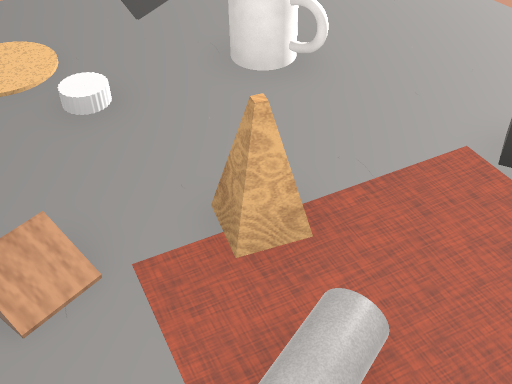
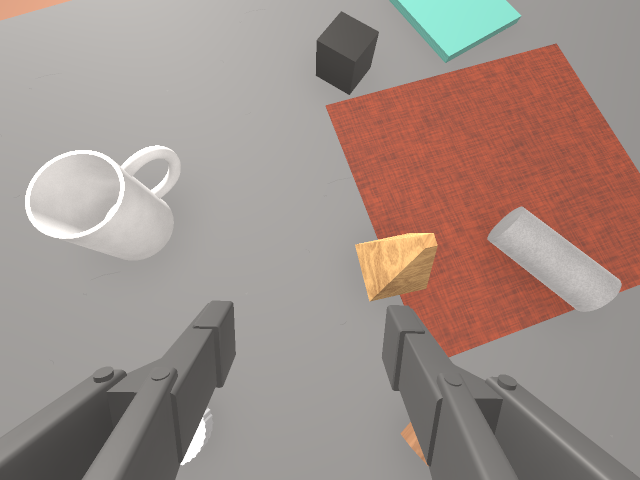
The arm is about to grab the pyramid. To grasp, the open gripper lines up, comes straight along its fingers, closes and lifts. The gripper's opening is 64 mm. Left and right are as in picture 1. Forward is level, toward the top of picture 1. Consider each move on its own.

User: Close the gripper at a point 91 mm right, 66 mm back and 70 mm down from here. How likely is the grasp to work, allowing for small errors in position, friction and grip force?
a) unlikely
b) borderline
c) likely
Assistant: a

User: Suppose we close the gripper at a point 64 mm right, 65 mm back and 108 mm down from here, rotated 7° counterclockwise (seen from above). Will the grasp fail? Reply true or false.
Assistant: false

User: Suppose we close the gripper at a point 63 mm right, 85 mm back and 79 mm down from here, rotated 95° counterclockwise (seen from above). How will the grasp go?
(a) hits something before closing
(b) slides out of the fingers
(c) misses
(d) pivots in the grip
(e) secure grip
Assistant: b

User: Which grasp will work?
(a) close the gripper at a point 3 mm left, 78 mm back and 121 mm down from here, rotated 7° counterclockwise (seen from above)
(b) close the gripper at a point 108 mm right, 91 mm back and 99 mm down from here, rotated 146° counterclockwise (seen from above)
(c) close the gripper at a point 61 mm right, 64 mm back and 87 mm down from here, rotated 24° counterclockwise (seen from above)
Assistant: (c)

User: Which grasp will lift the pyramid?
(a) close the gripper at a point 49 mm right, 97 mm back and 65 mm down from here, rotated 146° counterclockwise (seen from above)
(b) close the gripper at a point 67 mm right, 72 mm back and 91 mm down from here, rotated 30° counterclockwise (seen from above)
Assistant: (b)

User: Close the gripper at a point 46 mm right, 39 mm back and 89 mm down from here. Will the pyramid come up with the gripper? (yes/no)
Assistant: no

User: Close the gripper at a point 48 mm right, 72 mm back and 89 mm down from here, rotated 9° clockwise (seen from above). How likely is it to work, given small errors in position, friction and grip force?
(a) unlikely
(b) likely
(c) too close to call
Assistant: b

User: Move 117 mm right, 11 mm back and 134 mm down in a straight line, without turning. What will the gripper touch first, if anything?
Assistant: The pyramid
